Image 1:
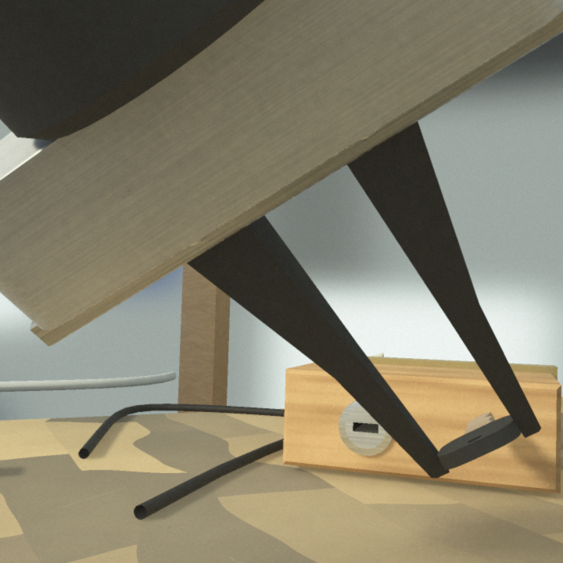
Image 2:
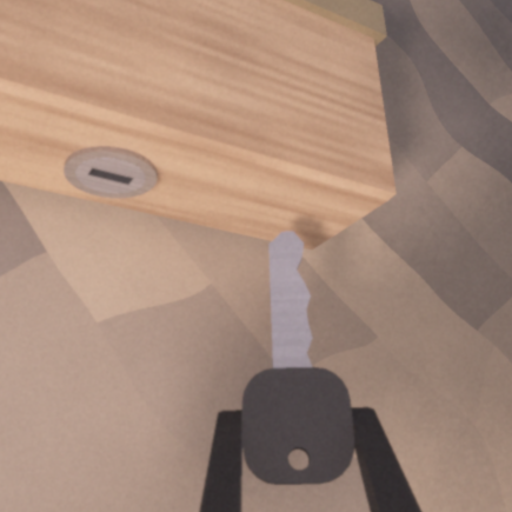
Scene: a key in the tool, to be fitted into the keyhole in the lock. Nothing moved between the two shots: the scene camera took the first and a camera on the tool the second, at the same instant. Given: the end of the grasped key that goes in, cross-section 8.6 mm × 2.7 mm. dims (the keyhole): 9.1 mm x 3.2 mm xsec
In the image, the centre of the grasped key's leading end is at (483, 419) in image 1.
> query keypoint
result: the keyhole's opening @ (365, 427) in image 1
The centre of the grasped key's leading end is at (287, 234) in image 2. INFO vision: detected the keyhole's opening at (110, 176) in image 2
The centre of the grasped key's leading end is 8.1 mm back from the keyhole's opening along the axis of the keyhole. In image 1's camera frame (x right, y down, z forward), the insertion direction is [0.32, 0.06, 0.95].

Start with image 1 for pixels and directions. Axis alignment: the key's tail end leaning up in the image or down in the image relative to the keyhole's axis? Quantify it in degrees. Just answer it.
0 degrees

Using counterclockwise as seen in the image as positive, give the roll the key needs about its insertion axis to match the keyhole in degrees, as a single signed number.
-30

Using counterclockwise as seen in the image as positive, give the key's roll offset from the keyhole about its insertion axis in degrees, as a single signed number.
30

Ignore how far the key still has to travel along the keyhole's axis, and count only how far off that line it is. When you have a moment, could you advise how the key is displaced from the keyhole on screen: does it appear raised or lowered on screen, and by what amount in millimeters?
Raised, 6.0 mm

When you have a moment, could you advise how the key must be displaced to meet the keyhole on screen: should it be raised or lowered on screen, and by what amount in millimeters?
Lowered, 6.0 mm
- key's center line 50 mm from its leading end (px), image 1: (477, 448)
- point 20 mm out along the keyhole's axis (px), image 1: (353, 437)
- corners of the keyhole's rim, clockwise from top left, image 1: (352, 422), (378, 424), (378, 433), (352, 431)
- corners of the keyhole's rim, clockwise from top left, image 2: (92, 167), (133, 177), (128, 184), (87, 174)
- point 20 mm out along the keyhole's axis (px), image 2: (102, 263)
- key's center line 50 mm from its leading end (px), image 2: (299, 474)
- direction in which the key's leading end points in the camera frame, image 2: [-0.02, -0.88, 0.47]
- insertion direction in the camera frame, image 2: [-0.02, -0.88, 0.47]
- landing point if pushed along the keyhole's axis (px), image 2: (285, 202)
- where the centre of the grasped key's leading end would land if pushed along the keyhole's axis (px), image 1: (483, 415)
